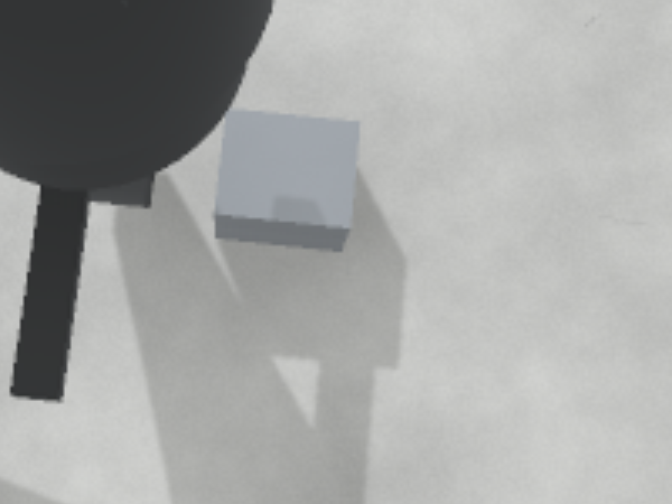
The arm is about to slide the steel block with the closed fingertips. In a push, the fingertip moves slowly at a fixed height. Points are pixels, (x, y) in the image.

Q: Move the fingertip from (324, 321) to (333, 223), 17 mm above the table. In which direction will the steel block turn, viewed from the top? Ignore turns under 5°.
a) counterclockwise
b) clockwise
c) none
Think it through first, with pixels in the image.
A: In the image, it goes mostly up.
The center of mass is at (285, 182).
The push's line passes right of the center of mass.
Pushing up, right of the center of mass, turns it counterclockwise.
Answer: a
